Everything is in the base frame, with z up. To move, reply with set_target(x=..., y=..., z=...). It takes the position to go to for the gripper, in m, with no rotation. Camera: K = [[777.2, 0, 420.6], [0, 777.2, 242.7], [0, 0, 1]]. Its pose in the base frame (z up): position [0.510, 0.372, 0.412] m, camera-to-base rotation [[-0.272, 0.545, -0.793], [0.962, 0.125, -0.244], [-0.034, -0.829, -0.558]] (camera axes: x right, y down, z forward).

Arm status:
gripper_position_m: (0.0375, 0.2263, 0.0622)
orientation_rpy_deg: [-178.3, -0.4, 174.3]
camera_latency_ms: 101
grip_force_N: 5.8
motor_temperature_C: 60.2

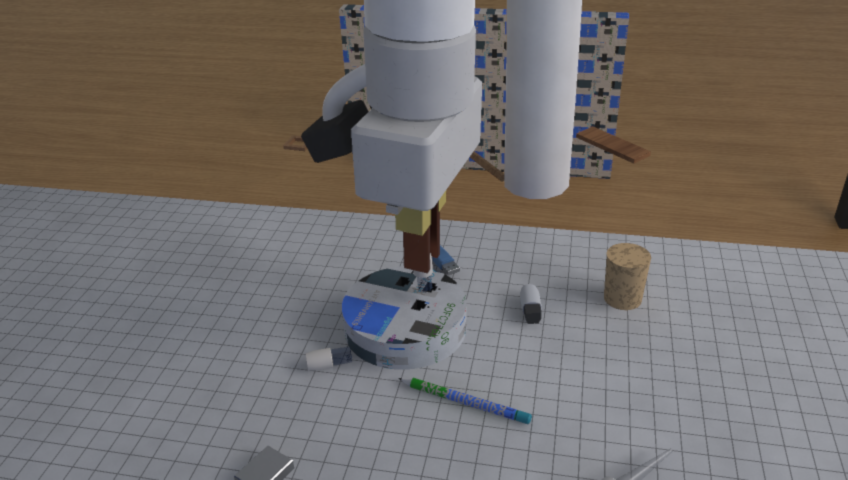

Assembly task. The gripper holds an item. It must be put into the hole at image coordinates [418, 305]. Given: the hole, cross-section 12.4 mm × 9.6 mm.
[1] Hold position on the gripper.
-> set_target(x=0.0375, y=0.2263, z=0.0622)
